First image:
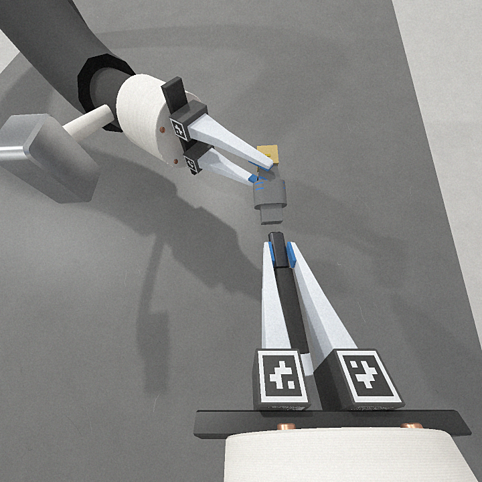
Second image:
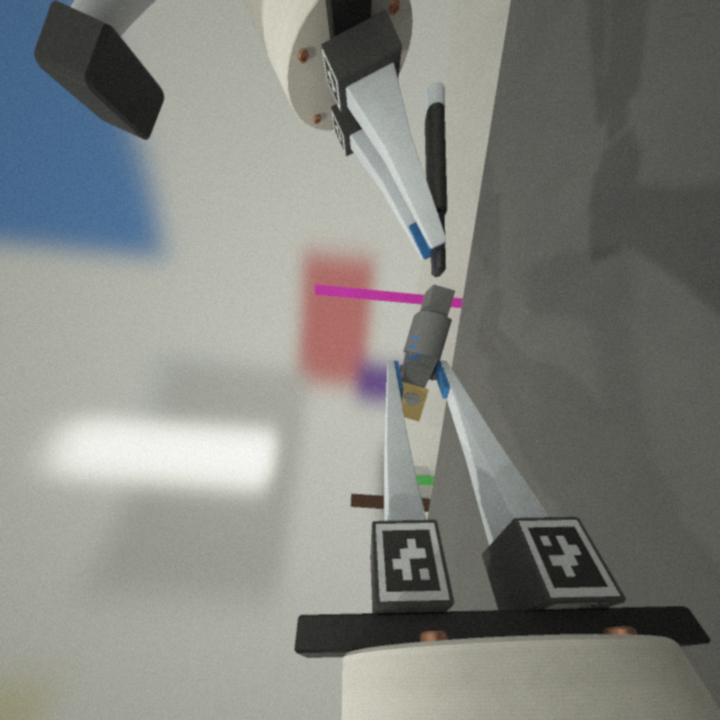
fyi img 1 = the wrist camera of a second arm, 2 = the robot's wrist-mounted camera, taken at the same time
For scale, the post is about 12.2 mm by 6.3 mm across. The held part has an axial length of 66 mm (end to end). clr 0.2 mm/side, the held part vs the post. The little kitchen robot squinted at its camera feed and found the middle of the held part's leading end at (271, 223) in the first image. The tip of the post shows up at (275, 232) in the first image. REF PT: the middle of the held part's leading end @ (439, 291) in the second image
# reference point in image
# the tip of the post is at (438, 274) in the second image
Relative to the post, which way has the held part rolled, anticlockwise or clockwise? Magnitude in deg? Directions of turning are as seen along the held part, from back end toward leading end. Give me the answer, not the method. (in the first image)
4° clockwise
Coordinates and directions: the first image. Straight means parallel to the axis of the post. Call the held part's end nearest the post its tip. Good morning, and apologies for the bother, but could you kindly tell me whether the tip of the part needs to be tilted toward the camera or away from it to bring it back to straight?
Toward
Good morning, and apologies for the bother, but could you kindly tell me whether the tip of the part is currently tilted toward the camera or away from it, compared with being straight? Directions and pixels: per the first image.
Away
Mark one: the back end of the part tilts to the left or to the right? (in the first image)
right
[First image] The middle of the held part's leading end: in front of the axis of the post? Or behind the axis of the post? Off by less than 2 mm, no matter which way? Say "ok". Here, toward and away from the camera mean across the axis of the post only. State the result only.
ok
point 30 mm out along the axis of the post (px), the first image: (269, 202)
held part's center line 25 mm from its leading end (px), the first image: (269, 194)
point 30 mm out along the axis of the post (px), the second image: (440, 332)
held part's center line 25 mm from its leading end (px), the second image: (425, 338)
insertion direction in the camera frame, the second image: [-0.02, -1.00, 0.02]
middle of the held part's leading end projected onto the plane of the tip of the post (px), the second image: (439, 273)
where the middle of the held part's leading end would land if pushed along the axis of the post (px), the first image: (273, 232)
